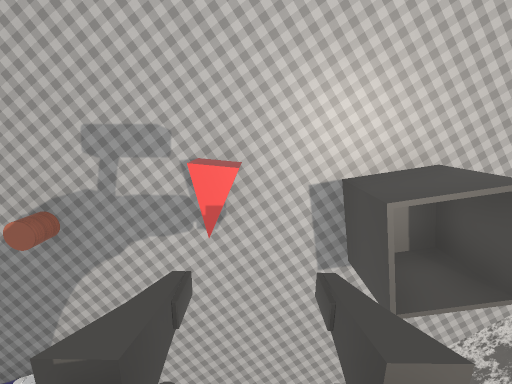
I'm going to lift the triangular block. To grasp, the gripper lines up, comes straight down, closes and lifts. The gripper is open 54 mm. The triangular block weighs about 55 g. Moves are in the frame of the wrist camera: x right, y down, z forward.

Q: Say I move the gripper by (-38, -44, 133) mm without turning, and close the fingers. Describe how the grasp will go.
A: It's held firmly, and lifts cleanly.
